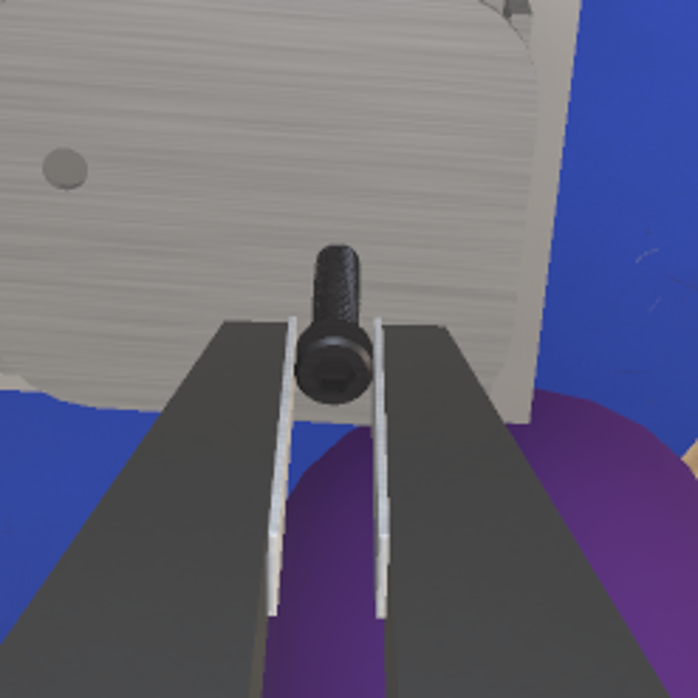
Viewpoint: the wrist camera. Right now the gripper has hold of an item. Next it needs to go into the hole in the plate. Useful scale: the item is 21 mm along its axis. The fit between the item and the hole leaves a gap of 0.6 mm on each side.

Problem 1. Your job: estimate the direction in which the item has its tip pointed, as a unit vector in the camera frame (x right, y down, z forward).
[-0.02, -0.35, 0.94]

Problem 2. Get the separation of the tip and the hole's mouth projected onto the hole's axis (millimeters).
40.0

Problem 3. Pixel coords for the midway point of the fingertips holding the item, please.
(334, 351)

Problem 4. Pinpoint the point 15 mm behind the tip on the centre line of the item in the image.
(334, 338)

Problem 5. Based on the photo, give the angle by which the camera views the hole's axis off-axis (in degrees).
27

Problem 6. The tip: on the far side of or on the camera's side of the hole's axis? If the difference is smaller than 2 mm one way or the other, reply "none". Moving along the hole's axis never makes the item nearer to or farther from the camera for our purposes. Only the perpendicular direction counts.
Camera's side

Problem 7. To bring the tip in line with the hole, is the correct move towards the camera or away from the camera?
Away

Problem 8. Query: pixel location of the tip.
(337, 262)

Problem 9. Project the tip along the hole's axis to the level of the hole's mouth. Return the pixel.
(347, 126)

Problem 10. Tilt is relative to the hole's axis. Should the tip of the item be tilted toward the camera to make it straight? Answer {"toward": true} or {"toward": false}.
{"toward": false}

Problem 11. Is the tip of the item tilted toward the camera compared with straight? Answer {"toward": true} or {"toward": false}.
{"toward": true}

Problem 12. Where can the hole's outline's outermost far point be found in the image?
(59, 189)

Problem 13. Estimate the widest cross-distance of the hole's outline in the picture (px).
46

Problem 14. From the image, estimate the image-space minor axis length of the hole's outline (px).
41

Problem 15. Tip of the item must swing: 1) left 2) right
2

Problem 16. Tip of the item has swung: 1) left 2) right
1

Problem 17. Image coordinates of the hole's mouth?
(65, 169)

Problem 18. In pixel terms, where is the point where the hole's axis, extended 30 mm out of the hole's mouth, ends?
(10, 271)

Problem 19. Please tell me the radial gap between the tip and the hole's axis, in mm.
39.6
